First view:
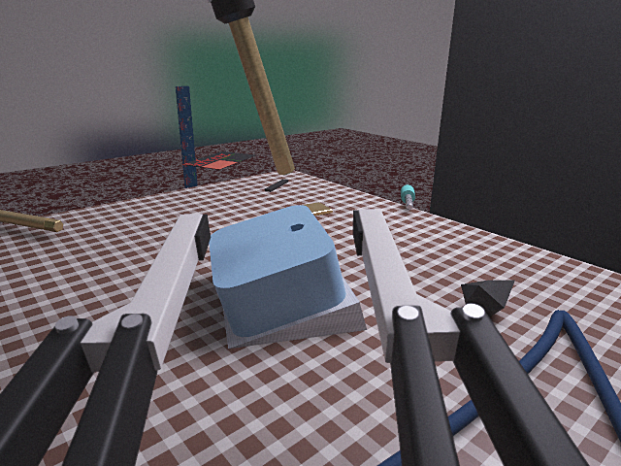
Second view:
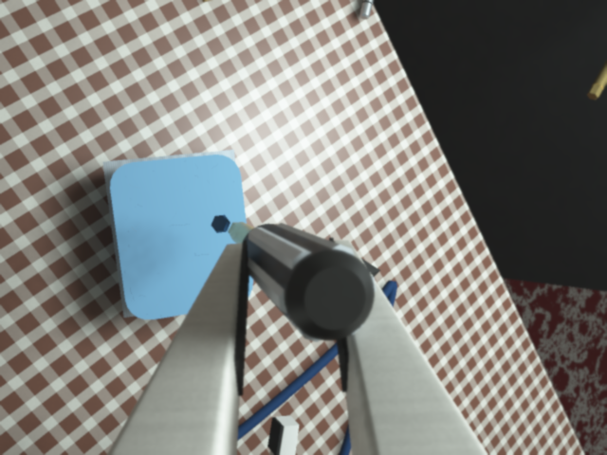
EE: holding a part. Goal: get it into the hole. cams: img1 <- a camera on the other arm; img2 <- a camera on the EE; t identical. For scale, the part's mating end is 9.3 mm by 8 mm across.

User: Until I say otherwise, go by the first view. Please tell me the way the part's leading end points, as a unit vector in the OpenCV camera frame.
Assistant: [0.27, 0.86, 0.44]

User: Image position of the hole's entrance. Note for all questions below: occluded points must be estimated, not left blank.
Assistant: (296, 227)

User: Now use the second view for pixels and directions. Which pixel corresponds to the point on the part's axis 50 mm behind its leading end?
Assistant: (255, 243)

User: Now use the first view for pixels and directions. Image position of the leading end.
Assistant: (286, 172)

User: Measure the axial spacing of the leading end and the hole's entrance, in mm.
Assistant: 33 mm

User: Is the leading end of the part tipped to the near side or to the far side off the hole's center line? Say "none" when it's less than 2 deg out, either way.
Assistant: none

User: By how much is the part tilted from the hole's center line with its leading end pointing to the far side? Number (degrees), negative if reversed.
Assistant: 1

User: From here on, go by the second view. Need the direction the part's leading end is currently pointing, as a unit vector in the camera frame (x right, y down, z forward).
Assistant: [-0.23, -0.08, 0.97]

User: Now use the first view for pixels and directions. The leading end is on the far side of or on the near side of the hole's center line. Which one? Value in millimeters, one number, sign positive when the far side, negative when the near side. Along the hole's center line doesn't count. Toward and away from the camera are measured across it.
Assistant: -1

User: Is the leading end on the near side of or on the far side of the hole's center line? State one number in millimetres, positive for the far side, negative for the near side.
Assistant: -1

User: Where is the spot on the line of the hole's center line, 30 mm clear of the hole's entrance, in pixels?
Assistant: (282, 177)

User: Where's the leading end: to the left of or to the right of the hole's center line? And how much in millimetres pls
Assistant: Right, 3 mm

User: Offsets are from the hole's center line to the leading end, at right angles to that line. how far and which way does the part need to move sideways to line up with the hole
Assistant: 3 mm left

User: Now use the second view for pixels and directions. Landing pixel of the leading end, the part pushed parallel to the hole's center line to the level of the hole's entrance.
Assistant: (227, 226)

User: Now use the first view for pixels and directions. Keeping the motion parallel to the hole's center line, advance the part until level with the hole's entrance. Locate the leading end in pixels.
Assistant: (301, 227)

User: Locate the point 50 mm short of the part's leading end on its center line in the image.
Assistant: (256, 76)

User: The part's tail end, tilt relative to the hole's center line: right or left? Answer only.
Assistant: Left

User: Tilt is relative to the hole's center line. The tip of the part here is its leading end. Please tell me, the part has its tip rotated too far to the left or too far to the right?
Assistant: Too far to the right.

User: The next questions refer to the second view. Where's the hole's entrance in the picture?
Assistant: (220, 223)

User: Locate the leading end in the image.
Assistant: (238, 231)

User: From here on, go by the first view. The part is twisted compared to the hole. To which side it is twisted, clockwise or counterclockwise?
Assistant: Clockwise

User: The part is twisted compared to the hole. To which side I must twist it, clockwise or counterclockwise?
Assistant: Counterclockwise

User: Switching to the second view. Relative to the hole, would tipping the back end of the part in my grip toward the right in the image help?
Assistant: Yes

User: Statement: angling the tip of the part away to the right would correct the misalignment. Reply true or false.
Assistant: false
